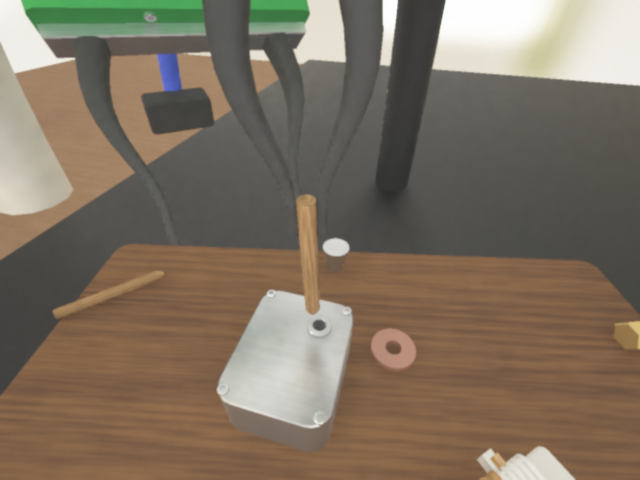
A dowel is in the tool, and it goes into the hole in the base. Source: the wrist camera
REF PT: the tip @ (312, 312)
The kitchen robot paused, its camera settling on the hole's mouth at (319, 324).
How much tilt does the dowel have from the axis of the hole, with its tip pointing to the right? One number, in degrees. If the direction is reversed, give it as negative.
2
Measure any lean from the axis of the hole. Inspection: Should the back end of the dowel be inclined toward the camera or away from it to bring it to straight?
The back end should be inclined 3° away from the camera.
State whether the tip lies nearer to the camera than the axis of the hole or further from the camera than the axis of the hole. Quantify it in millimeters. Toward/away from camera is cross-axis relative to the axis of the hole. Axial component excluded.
Nearer, 4 mm
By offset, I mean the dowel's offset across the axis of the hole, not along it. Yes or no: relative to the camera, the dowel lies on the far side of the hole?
No
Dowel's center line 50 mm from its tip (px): (309, 250)
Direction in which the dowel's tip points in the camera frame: [0.02, 0.73, 0.68]
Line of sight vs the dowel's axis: 34°
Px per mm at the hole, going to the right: 1.6
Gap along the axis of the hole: 18 mm
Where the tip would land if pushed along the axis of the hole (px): (312, 330)
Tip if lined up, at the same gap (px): (319, 306)
